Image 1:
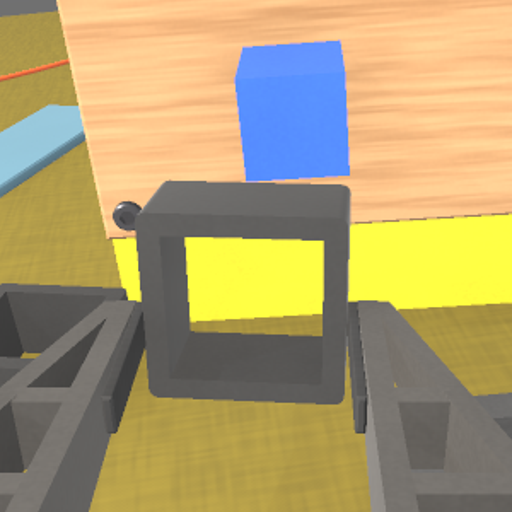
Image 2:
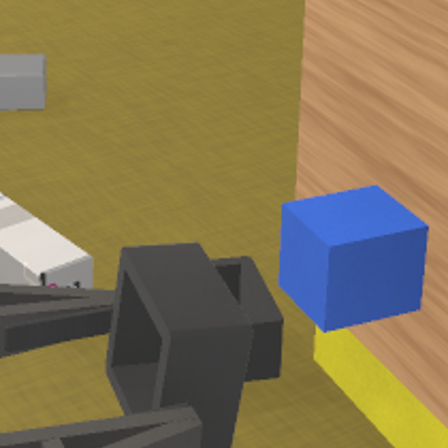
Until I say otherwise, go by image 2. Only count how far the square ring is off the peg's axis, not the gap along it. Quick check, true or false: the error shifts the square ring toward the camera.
False

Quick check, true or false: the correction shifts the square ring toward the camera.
True

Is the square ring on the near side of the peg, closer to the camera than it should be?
No

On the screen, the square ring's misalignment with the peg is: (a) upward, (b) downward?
(b) downward

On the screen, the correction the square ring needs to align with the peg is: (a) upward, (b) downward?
(a) upward

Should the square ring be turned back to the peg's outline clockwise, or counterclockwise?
counterclockwise

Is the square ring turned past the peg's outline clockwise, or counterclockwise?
clockwise

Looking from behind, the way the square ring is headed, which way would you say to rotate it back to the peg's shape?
Counterclockwise.

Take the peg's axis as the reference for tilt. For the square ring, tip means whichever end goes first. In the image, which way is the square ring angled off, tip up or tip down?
Tip down

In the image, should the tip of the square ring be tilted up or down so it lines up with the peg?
up
